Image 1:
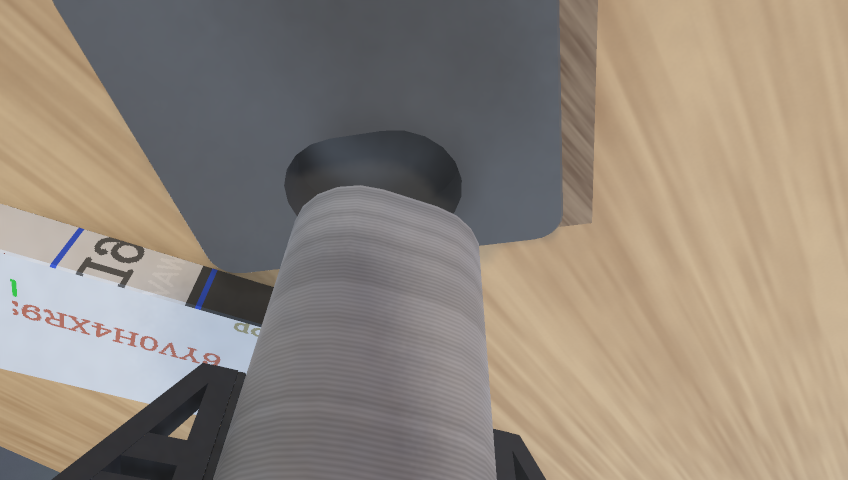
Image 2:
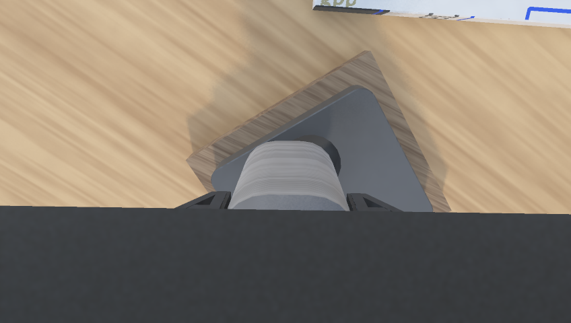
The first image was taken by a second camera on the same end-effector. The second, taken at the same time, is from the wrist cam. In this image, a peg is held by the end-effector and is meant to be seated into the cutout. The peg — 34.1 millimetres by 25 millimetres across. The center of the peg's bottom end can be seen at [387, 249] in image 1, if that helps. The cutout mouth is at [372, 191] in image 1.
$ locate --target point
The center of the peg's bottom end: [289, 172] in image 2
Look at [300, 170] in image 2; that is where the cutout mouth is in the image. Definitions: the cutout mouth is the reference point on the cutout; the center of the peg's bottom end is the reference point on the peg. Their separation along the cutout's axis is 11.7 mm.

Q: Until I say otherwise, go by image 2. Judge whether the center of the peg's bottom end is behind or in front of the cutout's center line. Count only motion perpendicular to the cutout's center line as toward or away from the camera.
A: in front
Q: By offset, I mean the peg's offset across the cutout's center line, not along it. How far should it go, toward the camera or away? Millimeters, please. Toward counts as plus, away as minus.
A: -3.0 mm
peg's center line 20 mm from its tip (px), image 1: [377, 337]
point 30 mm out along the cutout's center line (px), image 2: [302, 198]
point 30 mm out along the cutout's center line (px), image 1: [353, 310]
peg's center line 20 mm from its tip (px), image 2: [288, 192]
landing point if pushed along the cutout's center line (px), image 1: [391, 208]
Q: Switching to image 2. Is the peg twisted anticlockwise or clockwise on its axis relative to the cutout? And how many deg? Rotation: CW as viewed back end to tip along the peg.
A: 31° clockwise
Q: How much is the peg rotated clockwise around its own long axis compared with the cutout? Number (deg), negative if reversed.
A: 31
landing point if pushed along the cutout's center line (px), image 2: [289, 163]
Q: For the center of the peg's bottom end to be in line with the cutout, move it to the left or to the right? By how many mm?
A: 4.6 mm right
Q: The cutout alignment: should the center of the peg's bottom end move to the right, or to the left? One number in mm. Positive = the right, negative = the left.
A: 4.6
